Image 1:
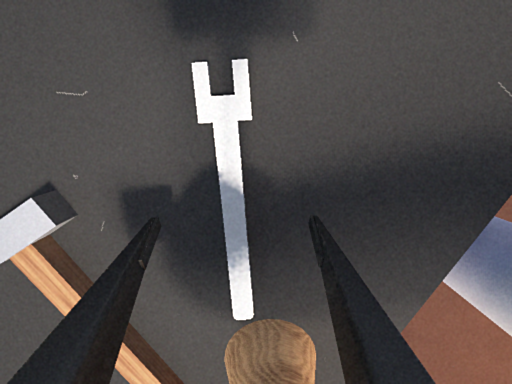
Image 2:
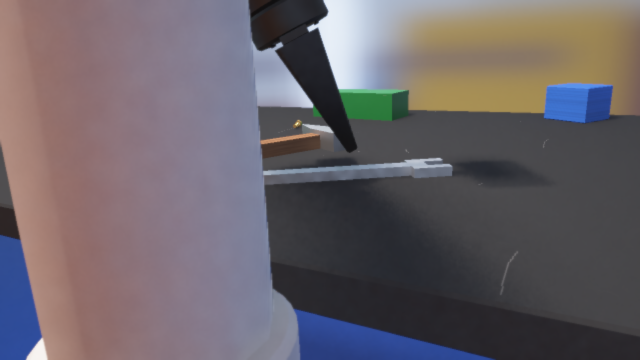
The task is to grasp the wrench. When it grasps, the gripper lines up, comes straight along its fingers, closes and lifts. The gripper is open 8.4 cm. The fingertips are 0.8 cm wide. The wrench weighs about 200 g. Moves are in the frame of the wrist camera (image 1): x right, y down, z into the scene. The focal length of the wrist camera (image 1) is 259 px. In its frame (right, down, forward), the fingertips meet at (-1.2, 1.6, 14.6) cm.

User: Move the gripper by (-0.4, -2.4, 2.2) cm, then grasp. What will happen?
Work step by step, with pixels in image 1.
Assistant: Open fingertips: (167, 181) and (296, 179)
Their height above the table: 0.7 cm
Way in: clear.
The fingers overlap it by 0.4 cm from their tips.
Width at the pads: 1.4 cm
Once gripped, the pads press on it head-on.
Weight: about 200 g
Center of mass: (232, 192)
The pads can hold that.
Answer: It's held firmly, and lifts cleanly.

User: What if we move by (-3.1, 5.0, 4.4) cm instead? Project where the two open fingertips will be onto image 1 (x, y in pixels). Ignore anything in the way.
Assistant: (140, 282) and (255, 281)

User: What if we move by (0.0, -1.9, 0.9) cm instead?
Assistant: (165, 188) and (306, 186)

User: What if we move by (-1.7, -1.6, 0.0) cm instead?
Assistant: (129, 193) and (278, 192)

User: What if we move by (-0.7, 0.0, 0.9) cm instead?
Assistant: (153, 219) and (294, 218)
